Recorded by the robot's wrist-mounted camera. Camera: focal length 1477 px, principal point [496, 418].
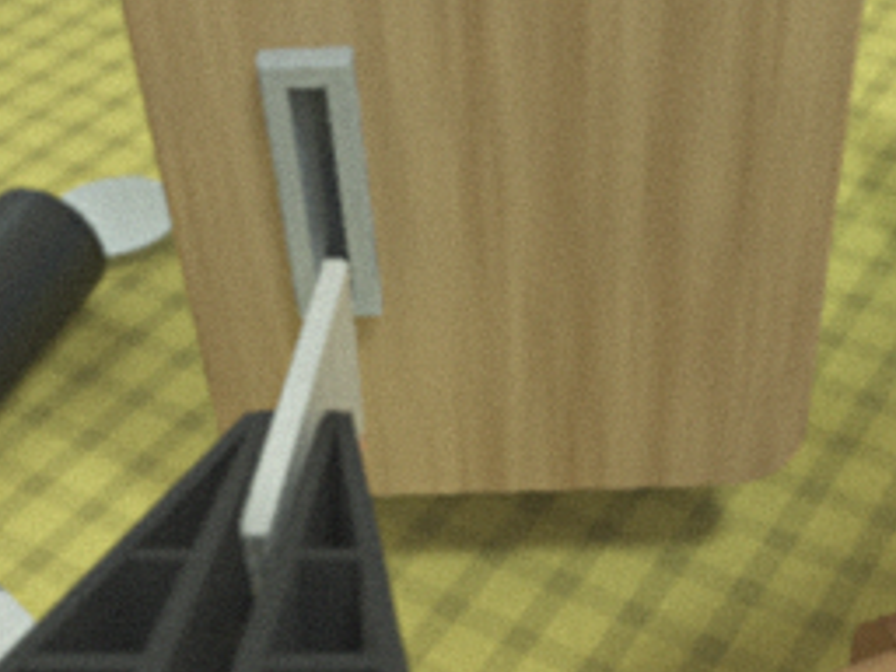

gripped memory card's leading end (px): [347, 355]
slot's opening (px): [322, 200]
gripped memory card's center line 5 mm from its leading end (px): [336, 392]
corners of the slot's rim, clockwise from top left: [285, 87], [326, 86], [355, 300], [318, 301]
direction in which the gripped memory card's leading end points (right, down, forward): [0.12, -0.72, 0.68]
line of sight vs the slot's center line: 35°
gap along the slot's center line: 17 mm
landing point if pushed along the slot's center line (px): [359, 251]
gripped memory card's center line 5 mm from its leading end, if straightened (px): [343, 390]
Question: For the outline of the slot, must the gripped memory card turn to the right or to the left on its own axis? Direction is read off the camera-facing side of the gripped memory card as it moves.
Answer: left
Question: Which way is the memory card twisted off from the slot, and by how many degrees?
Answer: Clockwise, 2°
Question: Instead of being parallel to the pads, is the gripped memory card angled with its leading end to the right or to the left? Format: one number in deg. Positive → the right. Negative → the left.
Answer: 7
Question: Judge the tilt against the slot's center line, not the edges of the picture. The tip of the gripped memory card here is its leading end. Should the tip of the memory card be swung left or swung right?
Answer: It should be swung left.
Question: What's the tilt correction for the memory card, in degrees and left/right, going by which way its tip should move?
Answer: 6° left
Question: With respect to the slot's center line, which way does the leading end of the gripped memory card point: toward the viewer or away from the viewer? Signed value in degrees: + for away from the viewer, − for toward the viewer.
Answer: -5
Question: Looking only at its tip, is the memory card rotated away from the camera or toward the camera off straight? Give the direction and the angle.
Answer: Toward the camera, 5°
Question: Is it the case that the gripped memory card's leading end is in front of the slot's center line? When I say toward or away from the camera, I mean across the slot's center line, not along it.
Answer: no
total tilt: 8°
